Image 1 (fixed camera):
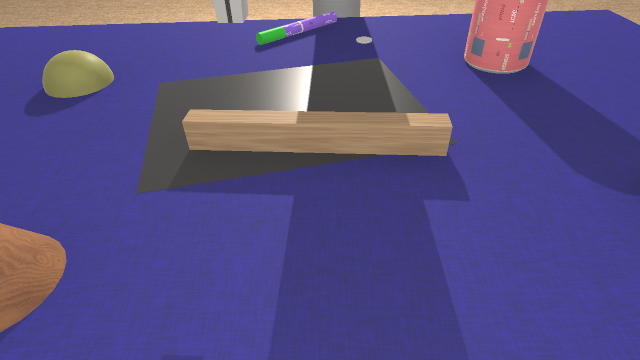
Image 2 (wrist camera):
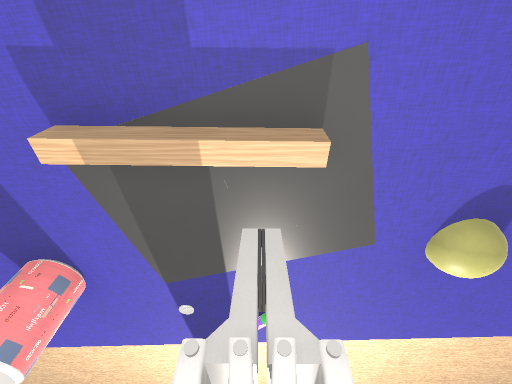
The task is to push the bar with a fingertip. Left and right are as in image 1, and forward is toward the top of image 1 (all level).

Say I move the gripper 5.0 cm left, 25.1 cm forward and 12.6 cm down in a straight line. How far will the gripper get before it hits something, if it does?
About 23.7 cm
